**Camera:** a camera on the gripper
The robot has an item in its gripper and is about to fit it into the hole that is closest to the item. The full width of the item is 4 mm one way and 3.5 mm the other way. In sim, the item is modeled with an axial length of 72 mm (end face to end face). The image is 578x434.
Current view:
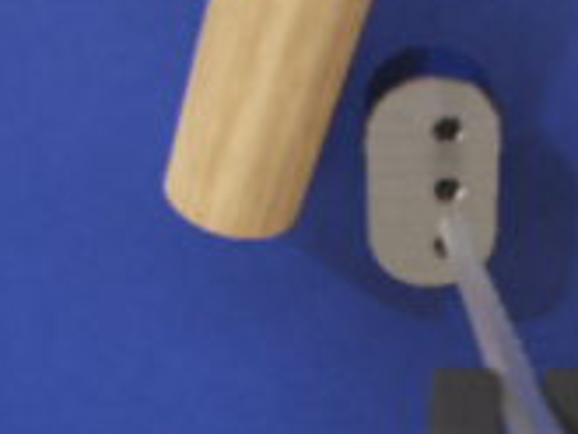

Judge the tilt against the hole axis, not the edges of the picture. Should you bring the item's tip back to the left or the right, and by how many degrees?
The right, 3.9°
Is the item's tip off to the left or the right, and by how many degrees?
The left, 3.9°
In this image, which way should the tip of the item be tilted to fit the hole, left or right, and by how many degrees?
Right, 3.9 degrees
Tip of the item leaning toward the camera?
No
